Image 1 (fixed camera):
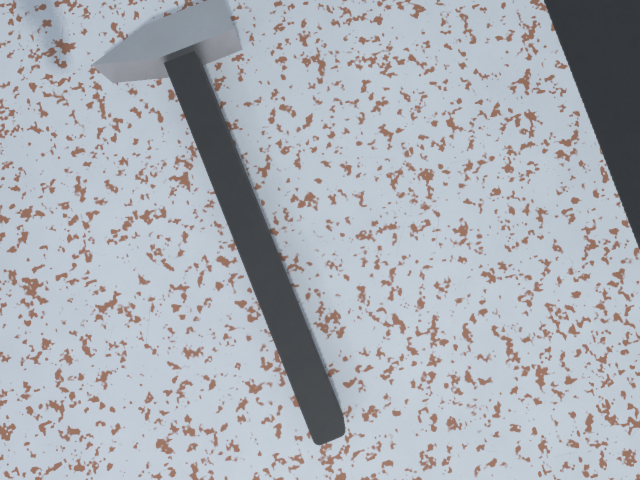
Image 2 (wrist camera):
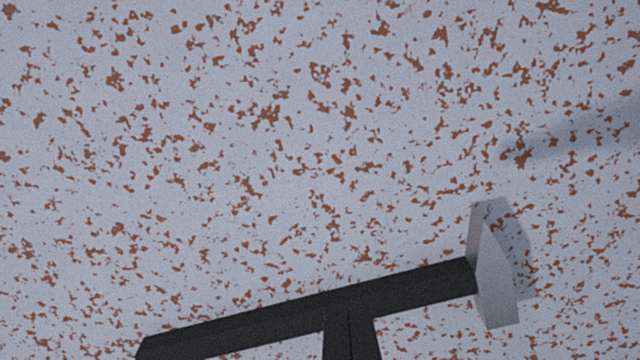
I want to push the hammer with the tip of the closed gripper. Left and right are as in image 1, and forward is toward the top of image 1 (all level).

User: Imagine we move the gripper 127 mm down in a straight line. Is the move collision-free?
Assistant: No
